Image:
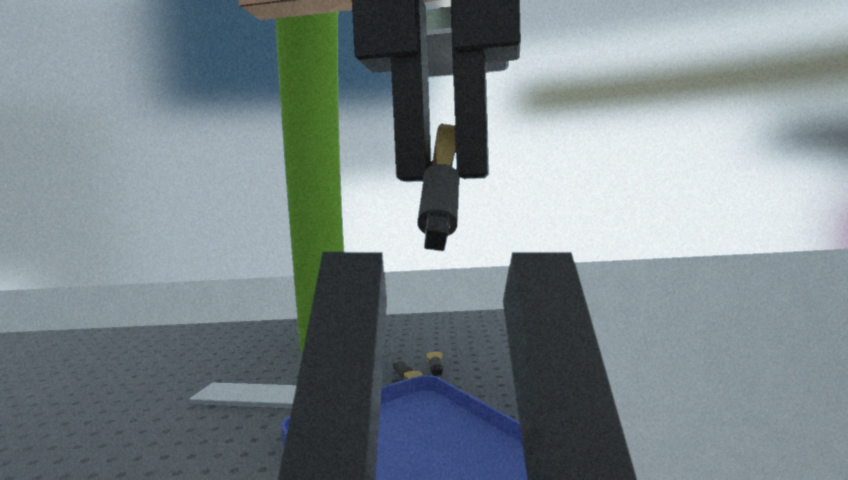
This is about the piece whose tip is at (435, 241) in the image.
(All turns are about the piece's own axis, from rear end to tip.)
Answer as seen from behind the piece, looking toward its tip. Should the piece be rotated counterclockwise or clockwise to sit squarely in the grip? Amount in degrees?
14° clockwise
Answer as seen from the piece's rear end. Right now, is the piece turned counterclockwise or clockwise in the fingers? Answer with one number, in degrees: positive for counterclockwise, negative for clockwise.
14
